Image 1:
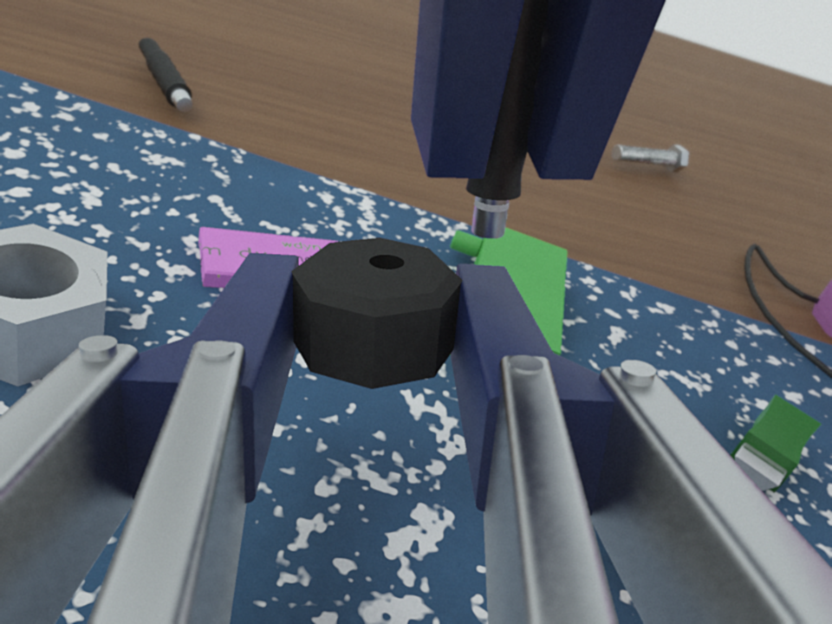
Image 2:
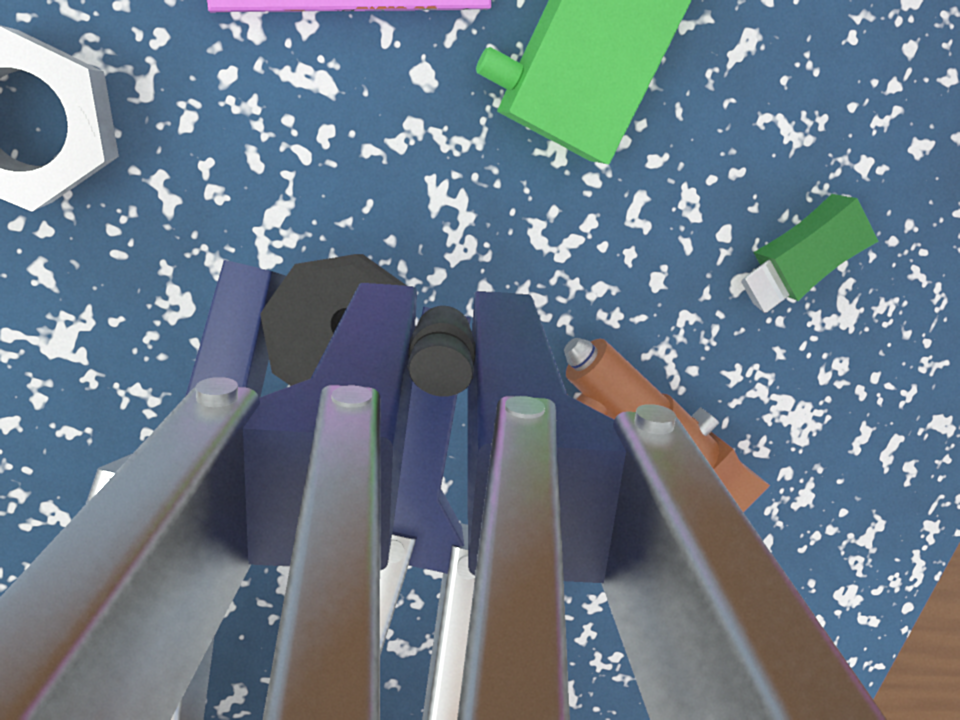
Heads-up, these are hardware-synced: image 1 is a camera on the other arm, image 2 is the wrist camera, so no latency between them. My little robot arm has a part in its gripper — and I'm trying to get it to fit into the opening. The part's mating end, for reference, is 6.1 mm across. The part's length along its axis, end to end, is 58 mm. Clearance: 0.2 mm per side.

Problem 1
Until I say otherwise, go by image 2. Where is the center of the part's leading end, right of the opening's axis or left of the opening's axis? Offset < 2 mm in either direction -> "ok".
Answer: right

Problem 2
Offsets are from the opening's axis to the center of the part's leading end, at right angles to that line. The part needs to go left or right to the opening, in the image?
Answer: Left

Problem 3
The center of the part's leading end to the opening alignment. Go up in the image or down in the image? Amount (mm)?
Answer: 0.5 mm up

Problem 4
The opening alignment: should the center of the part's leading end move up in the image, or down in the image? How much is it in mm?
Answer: 0.5 mm up

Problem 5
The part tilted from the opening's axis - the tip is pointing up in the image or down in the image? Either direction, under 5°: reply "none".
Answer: none
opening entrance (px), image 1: (386, 261)
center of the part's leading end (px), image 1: (487, 232)
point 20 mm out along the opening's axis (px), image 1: (392, 153)
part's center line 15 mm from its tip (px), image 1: (498, 152)
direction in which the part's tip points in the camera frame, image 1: [-0.07, 0.88, 0.47]
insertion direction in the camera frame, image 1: [-0.07, 0.88, 0.47]
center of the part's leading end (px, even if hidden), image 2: (443, 329)
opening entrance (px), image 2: (347, 324)
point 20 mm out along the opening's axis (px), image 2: (332, 334)
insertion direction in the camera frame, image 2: [-0.03, -0.12, 0.99]
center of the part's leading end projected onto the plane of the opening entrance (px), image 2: (443, 326)
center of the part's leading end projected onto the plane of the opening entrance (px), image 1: (484, 258)
